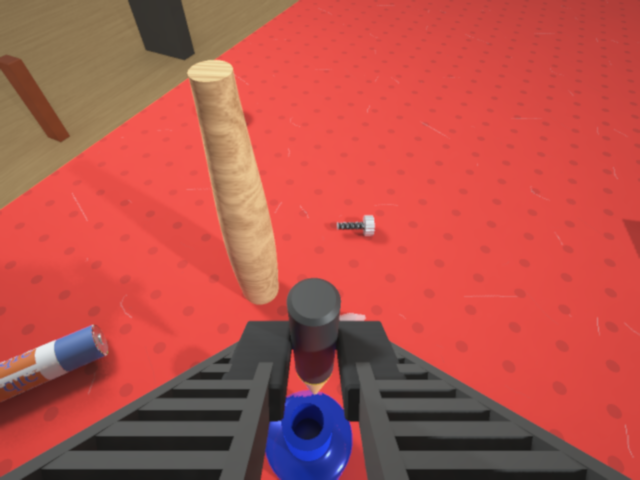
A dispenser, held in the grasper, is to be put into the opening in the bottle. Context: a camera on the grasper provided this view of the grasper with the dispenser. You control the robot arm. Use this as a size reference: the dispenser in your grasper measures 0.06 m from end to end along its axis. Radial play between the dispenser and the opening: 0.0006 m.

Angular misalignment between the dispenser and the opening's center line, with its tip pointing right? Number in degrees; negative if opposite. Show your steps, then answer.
Tip at (314, 390)
50 mm back along its center line: (314, 321)
If it were straight, that would be at (314, 321)
The difference has a component of 0.7 px left
At about 4.89 px/mm, that's 0.7 / 4.89 = 0.1 mm
Its top leans asin(0.1 / 50) = 0° that way
Answer: 0
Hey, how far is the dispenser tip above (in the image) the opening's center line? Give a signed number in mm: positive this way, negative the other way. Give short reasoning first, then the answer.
Tip at (314, 390), opening at (307, 420)
Gap along the axis ≈ 12.9 mm
Pushed straight in, it lands at (314, 401)
Its miss has a component of 19.3 px up in the image
Scale that way ≈ 3.19 px/mm
Offset = 19.3 / 3.19 = 6.1 mm
Answer: 6.1
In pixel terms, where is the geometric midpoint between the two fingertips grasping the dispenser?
(314, 333)
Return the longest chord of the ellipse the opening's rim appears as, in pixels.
37 px
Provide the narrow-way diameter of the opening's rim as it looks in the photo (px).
34 px
